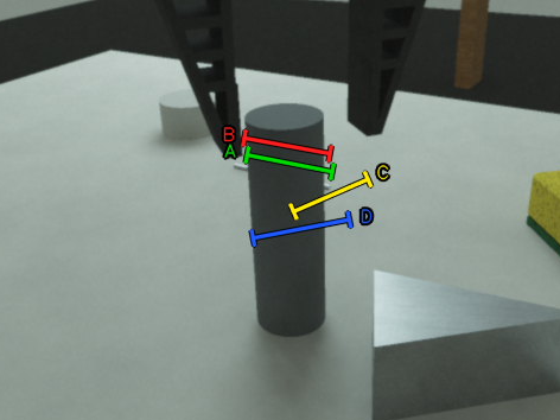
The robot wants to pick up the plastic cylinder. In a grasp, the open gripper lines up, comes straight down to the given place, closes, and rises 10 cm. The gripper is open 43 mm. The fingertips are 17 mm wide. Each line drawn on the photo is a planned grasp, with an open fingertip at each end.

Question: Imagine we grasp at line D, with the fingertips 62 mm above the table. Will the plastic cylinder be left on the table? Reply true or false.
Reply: true
